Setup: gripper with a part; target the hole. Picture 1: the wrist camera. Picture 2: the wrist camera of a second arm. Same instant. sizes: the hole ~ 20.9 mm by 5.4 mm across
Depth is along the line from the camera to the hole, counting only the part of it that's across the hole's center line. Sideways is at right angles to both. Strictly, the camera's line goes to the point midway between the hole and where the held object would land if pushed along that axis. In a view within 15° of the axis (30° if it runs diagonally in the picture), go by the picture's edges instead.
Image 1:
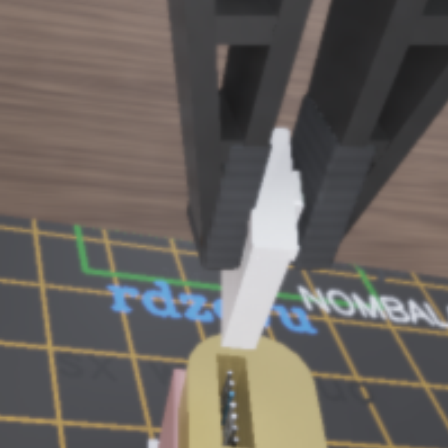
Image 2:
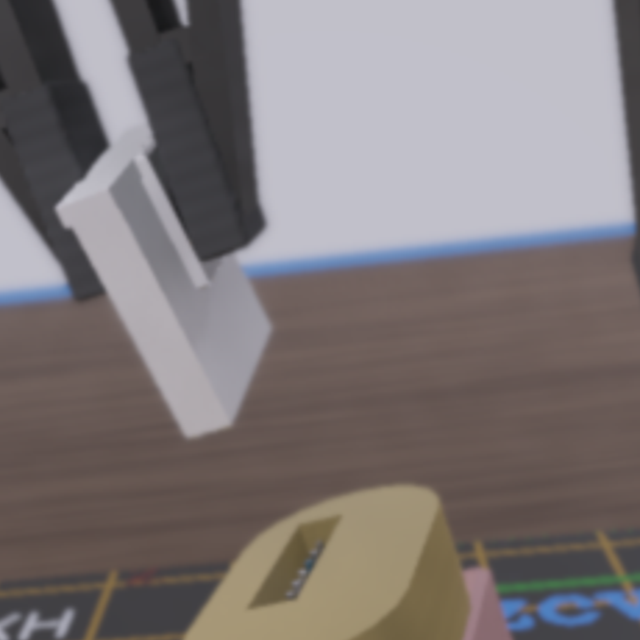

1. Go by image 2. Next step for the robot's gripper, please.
Tilt the part's back end 7° to the right and 11° further from the camera, pivoting on its leading end. Move the part 7.1 mm nearer to the camera. Then guide it straight in.

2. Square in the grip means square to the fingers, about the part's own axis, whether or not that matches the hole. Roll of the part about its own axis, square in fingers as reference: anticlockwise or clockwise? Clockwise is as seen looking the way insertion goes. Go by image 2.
clockwise
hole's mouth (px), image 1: (234, 399)
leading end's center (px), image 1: (236, 295)
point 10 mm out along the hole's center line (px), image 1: (246, 360)
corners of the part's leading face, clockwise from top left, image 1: (221, 245), (251, 247), (254, 350), (221, 347)
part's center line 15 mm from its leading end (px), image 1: (255, 237)
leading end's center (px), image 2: (232, 382)
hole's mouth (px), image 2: (297, 558)
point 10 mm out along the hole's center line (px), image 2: (266, 470)
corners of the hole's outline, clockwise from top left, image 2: (298, 524), (343, 513), (296, 599), (245, 610)
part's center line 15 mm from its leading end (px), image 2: (169, 258)
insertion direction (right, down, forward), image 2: [0.31, 0.92, 0.23]
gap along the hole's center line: 18.4 mm
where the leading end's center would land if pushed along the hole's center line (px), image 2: (289, 538)
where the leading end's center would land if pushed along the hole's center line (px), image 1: (216, 369)

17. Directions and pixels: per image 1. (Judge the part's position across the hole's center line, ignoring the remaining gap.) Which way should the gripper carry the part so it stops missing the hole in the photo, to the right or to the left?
It should carry it to the right.

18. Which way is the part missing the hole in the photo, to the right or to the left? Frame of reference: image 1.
It's missing it to the left.

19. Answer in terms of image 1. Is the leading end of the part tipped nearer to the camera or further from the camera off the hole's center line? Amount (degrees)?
13° further
